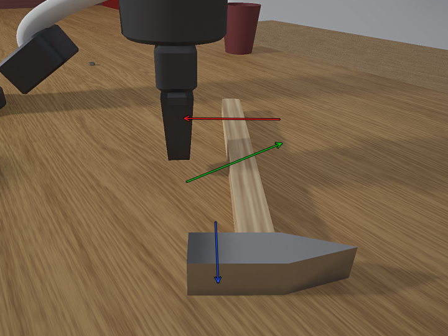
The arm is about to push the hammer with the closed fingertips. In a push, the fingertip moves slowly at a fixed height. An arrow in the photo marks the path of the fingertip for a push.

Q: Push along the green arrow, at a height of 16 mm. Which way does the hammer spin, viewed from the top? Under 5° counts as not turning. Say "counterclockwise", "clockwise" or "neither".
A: clockwise
